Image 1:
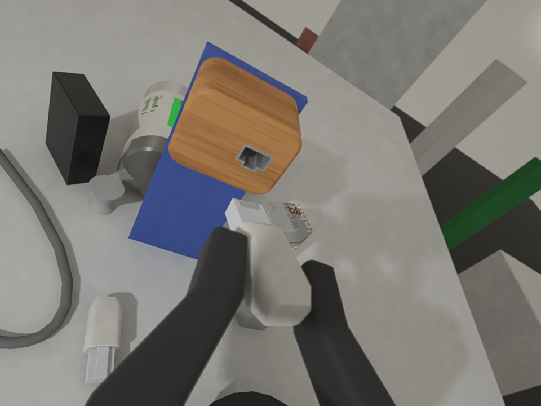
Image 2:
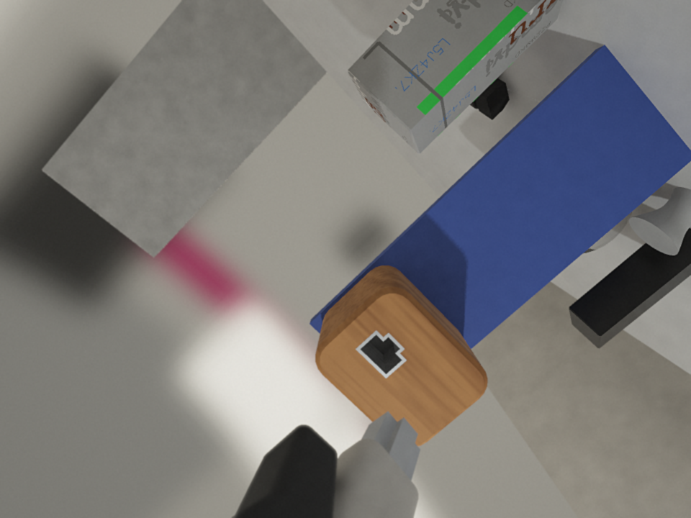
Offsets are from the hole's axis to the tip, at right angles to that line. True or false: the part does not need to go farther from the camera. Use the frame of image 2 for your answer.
True
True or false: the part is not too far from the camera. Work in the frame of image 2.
False
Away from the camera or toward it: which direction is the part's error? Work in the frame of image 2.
Away from the camera.
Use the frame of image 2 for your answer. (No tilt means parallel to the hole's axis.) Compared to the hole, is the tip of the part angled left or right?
Right.
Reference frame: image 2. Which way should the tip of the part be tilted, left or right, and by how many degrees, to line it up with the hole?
Left, 18 degrees
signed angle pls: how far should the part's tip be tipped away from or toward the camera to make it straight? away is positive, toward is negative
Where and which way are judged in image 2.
-4°
